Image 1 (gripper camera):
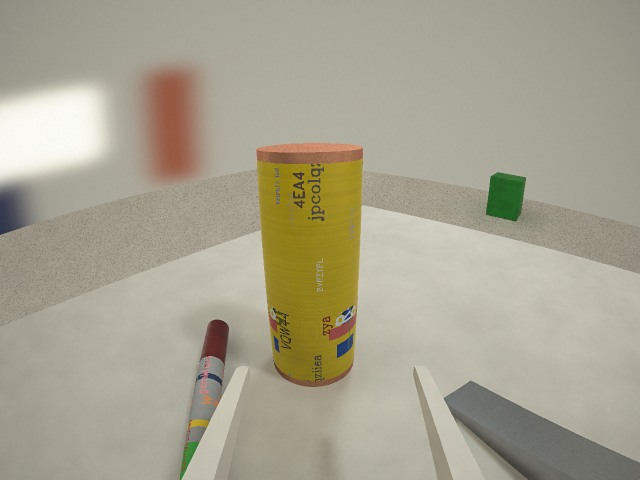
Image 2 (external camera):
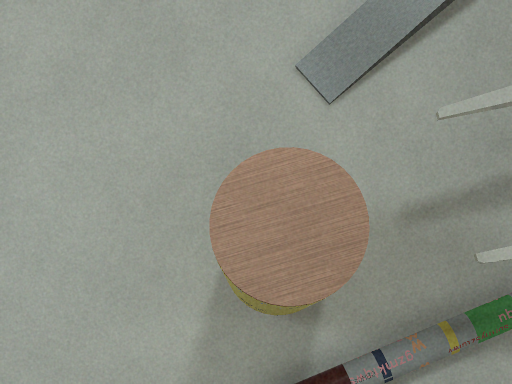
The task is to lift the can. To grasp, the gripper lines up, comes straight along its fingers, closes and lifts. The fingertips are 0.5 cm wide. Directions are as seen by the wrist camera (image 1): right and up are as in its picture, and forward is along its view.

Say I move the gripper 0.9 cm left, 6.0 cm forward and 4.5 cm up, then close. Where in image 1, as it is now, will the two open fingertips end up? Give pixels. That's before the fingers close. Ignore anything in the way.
(255, 244) and (369, 244)

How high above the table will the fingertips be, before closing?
8.5 cm

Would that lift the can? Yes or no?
Yes
